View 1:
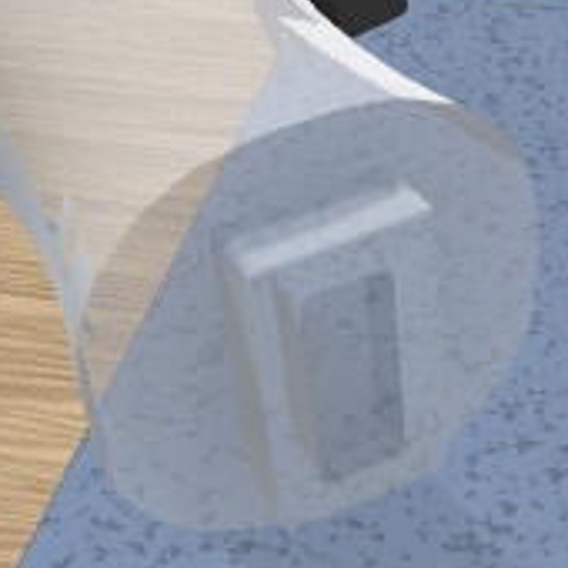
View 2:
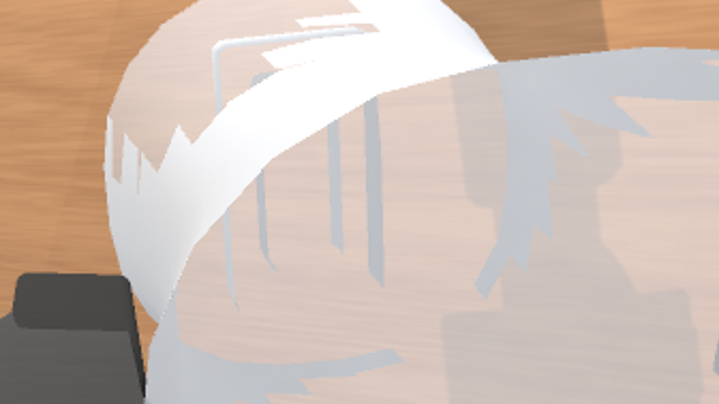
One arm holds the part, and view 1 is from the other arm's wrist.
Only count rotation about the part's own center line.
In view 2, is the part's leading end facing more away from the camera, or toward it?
away
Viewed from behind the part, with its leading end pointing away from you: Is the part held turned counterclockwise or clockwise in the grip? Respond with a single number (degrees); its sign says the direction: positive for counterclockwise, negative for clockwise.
+7
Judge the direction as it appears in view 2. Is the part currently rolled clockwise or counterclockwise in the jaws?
counterclockwise
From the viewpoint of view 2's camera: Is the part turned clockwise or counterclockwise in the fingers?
counterclockwise
